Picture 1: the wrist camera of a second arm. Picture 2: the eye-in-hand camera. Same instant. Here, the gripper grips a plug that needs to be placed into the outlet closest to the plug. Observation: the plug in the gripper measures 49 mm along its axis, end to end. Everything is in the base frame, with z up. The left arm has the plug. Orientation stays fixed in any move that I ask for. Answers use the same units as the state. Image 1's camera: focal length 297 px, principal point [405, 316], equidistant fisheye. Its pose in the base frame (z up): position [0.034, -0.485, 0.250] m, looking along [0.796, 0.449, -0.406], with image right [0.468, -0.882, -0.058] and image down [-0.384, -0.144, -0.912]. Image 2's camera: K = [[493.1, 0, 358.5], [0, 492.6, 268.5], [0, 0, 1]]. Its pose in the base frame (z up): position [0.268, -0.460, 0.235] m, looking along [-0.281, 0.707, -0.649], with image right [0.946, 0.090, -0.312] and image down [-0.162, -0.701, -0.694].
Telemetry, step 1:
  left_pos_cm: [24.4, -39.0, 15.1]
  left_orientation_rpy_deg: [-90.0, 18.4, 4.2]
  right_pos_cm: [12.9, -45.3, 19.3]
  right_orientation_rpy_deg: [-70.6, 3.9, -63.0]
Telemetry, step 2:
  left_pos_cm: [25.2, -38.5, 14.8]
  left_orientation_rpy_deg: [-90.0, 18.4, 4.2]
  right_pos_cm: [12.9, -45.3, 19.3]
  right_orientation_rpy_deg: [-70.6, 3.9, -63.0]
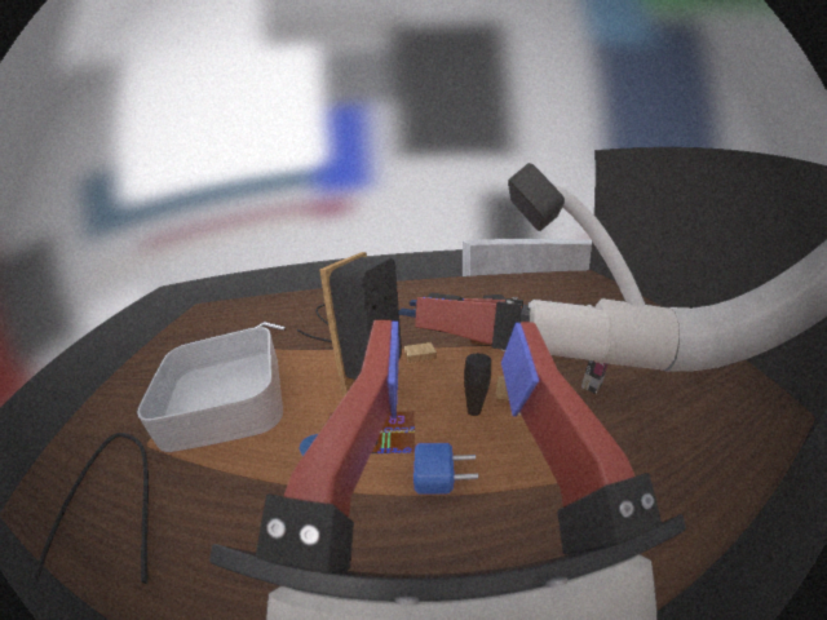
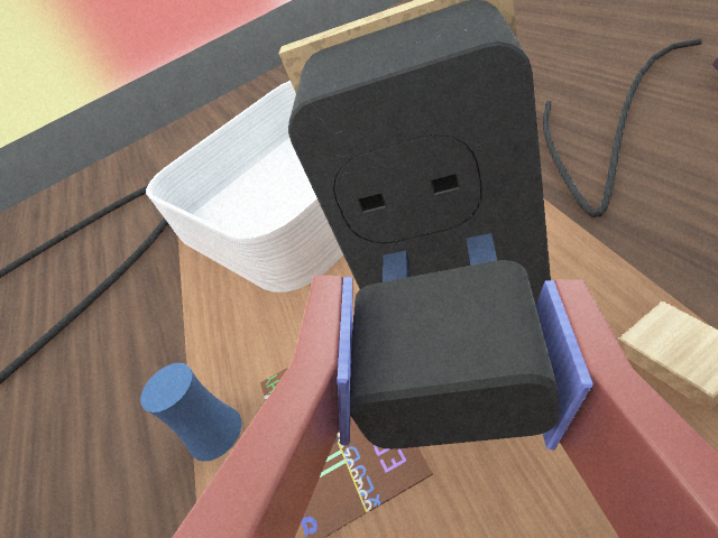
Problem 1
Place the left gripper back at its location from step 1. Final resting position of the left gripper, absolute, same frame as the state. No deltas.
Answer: [24.4, -39.0, 15.1]
